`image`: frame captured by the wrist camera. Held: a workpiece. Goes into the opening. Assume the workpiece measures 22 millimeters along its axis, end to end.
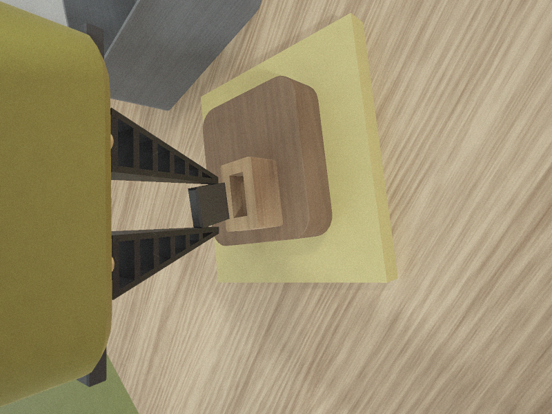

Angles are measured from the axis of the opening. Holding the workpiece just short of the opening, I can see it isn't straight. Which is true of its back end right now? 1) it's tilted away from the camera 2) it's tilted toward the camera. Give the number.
2
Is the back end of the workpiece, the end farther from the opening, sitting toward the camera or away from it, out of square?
Toward the camera
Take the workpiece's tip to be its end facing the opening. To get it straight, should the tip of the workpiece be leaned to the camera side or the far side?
Lean it 15° to the camera side.
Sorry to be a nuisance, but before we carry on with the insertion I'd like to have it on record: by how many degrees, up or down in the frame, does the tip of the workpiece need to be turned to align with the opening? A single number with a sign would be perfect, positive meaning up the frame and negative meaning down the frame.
-9°
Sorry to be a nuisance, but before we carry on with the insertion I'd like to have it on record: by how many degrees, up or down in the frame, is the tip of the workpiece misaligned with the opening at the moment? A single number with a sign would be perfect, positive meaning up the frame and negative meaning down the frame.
+9°
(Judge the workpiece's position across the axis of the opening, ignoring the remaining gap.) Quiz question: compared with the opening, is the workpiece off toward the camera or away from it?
Toward it
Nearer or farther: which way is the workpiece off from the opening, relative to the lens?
Nearer
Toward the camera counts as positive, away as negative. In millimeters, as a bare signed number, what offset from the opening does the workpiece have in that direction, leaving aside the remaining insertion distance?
4.2
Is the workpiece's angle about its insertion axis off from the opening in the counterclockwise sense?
No.
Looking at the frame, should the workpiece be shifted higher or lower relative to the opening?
Higher
